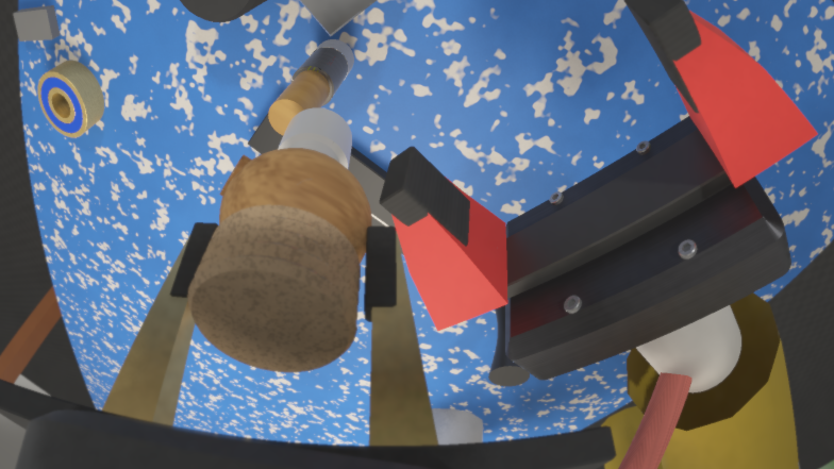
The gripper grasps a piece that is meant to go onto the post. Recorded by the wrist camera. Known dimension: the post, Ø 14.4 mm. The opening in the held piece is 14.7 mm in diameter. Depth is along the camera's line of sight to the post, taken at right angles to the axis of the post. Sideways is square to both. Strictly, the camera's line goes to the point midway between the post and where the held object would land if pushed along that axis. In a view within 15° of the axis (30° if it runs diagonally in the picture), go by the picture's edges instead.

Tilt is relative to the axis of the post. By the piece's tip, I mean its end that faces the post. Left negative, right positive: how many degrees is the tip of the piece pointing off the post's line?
-6°

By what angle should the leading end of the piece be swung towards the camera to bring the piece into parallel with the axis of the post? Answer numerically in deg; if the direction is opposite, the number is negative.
8

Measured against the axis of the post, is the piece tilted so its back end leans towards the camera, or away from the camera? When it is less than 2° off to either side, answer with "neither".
Towards
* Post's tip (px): (288,118)
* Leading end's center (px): (318,138)
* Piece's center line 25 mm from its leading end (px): (306,180)
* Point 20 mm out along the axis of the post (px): (265,149)
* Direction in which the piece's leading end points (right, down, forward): [0.00, -0.51, 0.86]
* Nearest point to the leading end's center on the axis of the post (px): (280,128)
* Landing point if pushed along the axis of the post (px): (325,127)
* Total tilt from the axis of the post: 10°
